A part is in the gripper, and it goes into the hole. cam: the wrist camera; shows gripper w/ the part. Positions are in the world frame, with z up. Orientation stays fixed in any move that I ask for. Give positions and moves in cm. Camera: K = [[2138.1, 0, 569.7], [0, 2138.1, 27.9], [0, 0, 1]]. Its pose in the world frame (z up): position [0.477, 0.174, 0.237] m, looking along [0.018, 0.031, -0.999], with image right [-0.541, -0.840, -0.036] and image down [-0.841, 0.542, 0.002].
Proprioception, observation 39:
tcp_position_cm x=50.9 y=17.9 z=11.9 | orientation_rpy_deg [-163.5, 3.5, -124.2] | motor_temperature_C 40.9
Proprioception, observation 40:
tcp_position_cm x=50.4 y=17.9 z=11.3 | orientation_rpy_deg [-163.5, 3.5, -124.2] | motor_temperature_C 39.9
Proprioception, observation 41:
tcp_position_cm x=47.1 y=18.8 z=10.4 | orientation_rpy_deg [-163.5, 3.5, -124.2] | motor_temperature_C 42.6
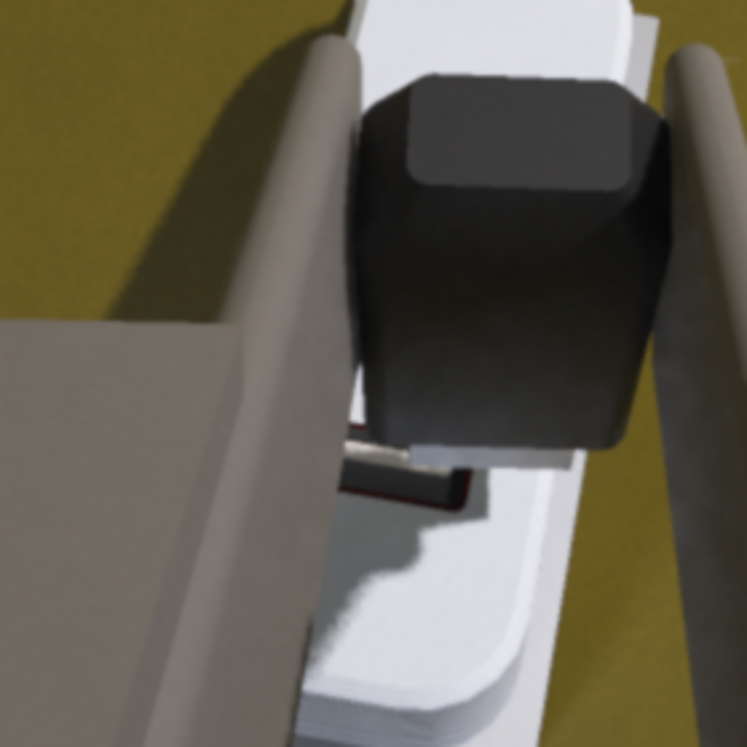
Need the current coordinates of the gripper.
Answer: x=47.1 y=18.8 z=10.4

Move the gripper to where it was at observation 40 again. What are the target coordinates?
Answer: x=50.4 y=17.9 z=11.3

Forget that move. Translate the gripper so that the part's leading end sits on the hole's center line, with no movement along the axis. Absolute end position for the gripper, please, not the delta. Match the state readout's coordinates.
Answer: x=47.6 y=19.4 z=10.4

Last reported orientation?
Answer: [-163.5, 3.5, -124.2]
